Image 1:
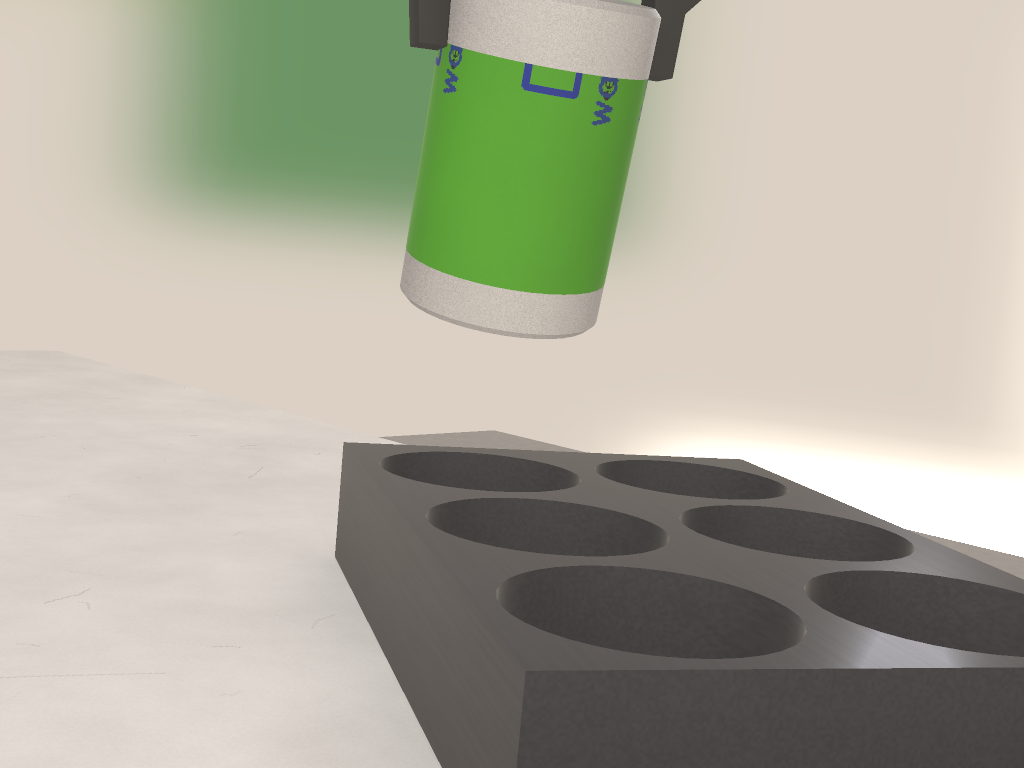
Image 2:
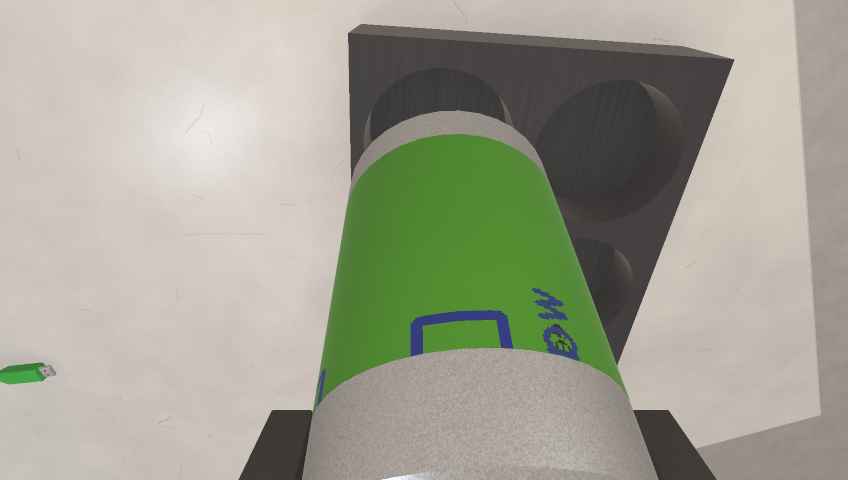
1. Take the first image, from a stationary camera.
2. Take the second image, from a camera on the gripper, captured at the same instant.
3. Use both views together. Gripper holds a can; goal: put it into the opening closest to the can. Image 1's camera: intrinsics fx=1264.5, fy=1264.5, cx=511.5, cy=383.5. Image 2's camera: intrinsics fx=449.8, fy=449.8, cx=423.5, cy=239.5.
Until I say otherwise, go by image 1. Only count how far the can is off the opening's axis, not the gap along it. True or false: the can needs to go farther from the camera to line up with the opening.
False

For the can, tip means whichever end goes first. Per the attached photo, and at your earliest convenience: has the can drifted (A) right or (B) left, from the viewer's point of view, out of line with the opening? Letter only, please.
A

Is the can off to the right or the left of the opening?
It's off to the right.

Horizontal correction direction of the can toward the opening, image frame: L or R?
L

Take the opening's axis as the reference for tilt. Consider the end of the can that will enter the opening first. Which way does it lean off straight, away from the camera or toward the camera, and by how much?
Away from the camera, 12.6°

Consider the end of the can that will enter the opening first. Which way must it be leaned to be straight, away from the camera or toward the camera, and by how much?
Toward the camera, 12.6°

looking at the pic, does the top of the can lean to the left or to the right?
right

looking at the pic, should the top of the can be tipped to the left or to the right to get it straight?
left

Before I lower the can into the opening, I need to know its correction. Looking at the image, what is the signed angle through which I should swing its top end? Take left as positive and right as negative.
5.3°
